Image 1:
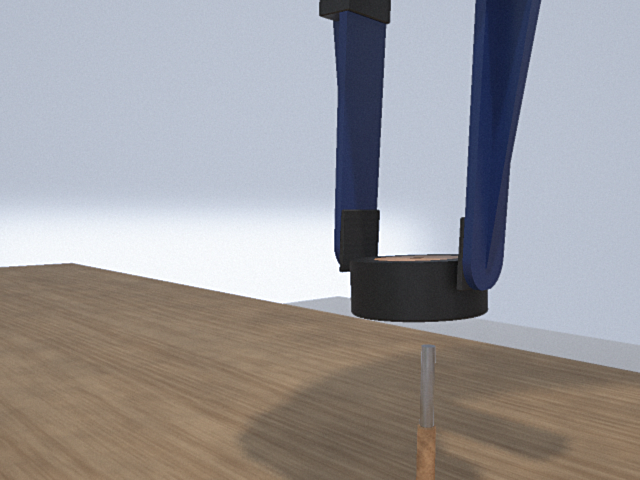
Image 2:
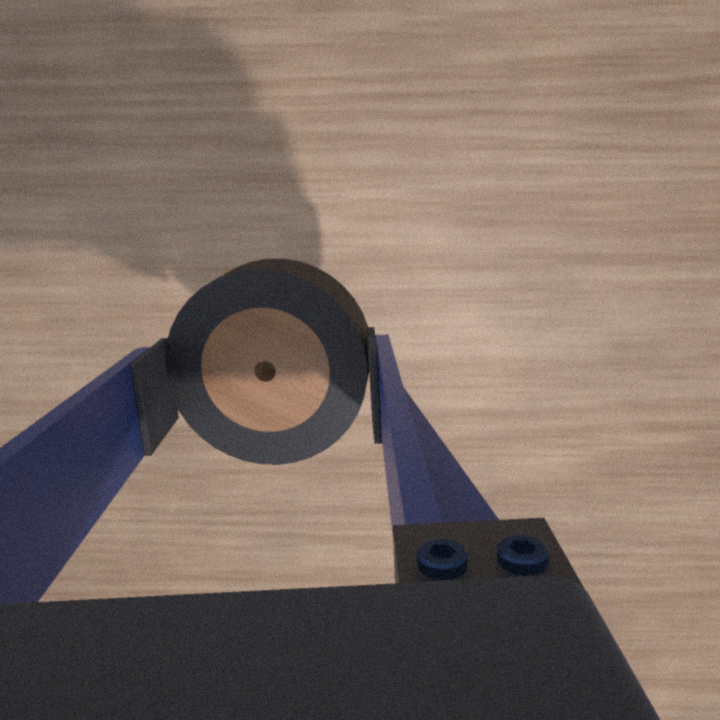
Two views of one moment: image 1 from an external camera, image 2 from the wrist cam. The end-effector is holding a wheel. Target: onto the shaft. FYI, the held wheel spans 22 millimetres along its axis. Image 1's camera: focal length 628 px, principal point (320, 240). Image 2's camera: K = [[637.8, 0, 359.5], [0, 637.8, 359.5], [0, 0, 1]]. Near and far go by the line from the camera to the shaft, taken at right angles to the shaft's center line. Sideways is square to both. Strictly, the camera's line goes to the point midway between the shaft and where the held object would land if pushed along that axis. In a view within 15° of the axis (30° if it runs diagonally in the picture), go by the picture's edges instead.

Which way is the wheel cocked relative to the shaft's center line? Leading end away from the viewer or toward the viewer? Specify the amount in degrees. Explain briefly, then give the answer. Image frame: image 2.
If it were straight, the wheel would be seen about 17° from end-on
It's seen about 19° from end-on
Its rear end leans 19 - 17 = 2° away from the viewer, so its leading end points toward the viewer
Answer: toward, 2°
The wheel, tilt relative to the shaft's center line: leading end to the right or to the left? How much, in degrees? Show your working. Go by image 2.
Leading end at (280, 349)
20 mm back along its center line: (266, 369)
If it were straight, that would be at (270, 368)
The difference has a component of 3.6 px to the left
At about 3.74 px/mm, that's 3.6 / 3.74 = 1.0 mm
Its rear end leans asin(1.0 / 20) = 3° that way, so its leading end points to the right
Answer: right, 3°
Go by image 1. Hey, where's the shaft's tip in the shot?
(428, 346)
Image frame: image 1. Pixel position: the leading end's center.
(418, 311)
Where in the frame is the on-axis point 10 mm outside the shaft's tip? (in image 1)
(429, 320)
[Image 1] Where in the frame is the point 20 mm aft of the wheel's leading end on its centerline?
(417, 262)
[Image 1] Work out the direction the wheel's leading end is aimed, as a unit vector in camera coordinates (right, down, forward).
[0.03, 1.00, 0.03]
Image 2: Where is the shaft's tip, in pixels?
(311, 350)
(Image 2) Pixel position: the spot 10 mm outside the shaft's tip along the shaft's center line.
(308, 358)
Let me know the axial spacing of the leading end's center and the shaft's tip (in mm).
12.0 mm
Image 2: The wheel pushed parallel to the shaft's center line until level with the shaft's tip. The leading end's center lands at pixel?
(286, 339)
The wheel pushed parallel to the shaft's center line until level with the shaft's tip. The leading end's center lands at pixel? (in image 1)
(418, 341)
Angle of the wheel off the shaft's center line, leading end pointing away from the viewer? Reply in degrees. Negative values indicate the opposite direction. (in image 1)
-2
